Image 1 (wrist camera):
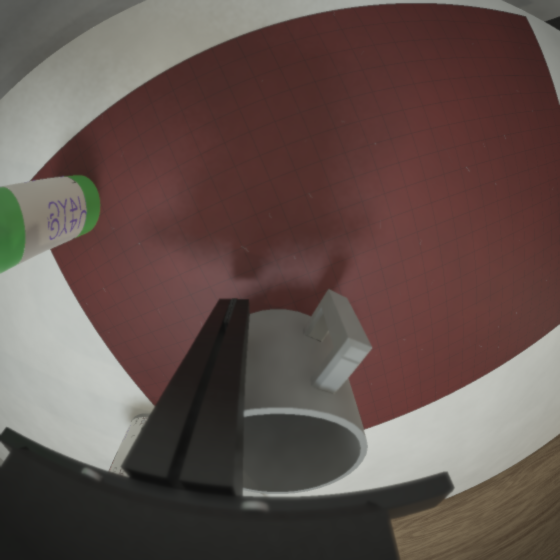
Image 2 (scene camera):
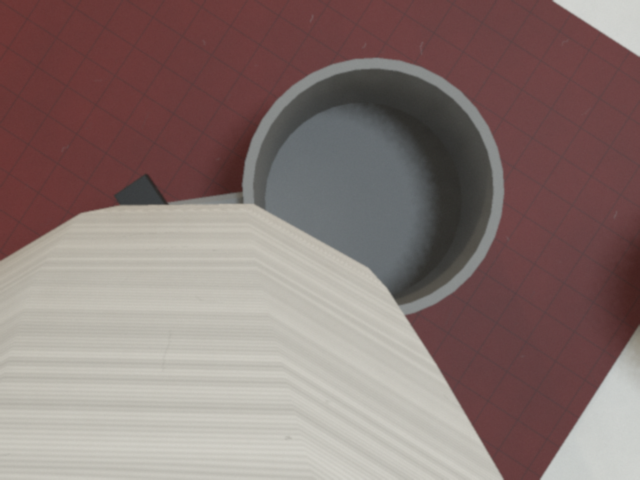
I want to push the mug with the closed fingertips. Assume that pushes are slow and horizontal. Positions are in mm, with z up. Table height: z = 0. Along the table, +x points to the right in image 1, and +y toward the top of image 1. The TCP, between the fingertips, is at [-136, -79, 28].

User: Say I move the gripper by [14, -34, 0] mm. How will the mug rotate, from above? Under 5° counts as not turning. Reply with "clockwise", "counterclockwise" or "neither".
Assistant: neither

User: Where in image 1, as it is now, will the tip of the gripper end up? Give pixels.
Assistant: [263, 358]

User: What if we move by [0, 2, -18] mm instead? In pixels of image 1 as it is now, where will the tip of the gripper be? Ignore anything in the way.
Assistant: [239, 287]

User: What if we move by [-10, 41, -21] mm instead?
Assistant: [217, 218]

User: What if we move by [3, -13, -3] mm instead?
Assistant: [243, 324]
